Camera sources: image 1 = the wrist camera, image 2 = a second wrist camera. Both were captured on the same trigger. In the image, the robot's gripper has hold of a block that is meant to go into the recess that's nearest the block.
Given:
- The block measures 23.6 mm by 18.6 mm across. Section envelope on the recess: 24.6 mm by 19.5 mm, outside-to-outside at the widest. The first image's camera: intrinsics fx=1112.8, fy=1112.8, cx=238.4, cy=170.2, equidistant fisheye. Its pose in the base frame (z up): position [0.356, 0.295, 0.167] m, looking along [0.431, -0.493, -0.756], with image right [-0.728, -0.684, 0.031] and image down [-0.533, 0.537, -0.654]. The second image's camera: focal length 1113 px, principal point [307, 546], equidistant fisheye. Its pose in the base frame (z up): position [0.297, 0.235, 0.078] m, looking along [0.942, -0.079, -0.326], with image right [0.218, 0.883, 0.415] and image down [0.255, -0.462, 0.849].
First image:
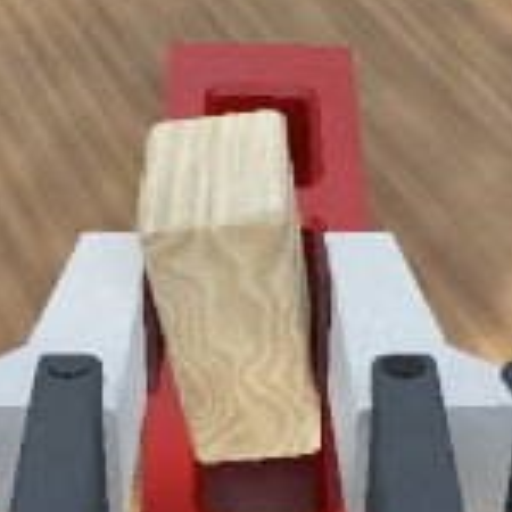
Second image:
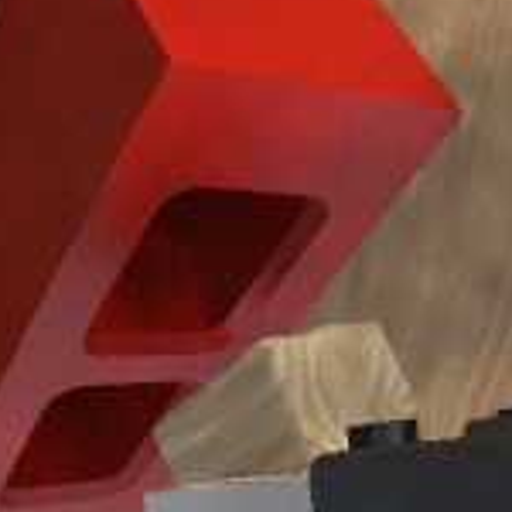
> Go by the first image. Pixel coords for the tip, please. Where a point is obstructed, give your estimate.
[258, 401]
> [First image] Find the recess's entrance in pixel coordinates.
[266, 444]
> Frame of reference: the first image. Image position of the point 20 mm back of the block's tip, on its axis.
[239, 306]
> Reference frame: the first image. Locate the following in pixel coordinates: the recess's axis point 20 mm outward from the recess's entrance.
[273, 383]
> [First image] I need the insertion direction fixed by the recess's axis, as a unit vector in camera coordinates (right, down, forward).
[-0.03, 0.65, 0.76]
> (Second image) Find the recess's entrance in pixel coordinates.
[204, 278]
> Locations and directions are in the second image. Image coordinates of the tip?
[260, 370]
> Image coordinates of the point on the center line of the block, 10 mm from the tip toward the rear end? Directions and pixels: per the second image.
[297, 450]
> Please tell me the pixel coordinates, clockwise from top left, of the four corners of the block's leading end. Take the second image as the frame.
[152, 424], [261, 339], [372, 315], [259, 395]
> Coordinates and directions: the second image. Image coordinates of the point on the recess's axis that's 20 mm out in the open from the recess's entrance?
[273, 416]
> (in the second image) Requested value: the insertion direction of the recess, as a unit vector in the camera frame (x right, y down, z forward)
[-0.42, -0.85, 0.33]
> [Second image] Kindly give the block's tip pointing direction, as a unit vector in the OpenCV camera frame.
[-0.41, -0.91, 0.04]
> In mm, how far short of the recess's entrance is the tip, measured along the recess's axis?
13.3 mm
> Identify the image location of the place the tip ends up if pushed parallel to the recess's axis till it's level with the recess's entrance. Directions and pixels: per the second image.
[215, 282]
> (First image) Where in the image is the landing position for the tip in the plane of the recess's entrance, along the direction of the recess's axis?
[254, 441]
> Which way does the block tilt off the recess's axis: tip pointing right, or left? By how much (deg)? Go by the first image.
Right, 11°
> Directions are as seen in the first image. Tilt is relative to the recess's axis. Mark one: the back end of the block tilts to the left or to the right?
left
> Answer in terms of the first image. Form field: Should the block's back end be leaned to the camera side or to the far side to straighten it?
The back end should be leaned 13° to the camera side.
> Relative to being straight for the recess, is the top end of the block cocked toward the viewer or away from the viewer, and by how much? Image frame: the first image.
Away from the viewer, 13°
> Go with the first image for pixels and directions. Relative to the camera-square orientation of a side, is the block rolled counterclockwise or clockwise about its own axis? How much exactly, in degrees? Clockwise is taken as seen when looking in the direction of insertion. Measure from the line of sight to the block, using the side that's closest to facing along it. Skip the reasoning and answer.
Clockwise, 8°
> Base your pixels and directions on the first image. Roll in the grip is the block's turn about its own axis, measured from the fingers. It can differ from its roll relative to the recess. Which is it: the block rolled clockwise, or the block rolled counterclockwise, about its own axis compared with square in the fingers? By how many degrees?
Clockwise, 1°
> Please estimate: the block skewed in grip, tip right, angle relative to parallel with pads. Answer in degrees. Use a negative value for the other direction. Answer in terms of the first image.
8
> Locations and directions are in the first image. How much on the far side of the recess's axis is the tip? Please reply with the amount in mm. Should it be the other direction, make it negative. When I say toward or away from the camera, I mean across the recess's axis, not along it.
0.4
